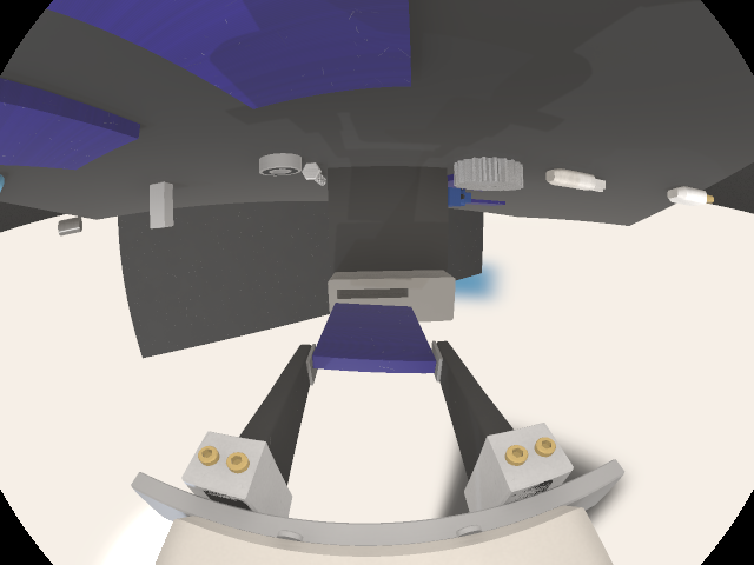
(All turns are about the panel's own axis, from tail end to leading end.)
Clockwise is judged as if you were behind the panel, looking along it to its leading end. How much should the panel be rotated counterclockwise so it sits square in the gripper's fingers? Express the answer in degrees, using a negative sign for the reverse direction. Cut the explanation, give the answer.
4.5
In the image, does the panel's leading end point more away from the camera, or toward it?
away
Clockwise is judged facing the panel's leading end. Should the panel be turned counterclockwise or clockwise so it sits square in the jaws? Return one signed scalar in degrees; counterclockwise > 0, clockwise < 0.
-4.5
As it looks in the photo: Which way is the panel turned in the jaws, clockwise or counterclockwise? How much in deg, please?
clockwise, 4.5 degrees
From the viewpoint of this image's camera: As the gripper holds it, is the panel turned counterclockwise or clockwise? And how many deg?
clockwise, 4.5 degrees
